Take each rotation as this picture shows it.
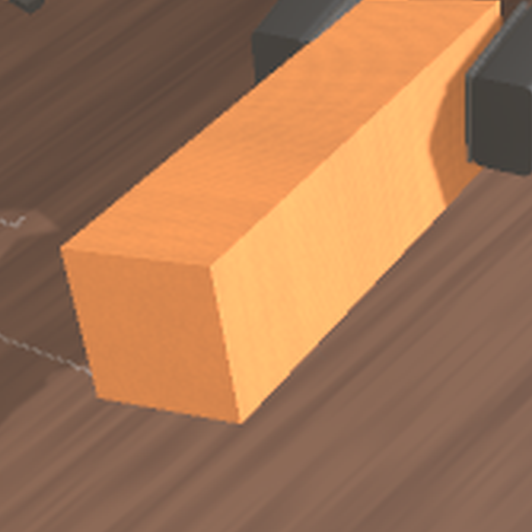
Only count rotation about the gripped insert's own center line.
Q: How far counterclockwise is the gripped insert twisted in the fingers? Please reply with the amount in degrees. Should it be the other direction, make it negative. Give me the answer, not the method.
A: 9
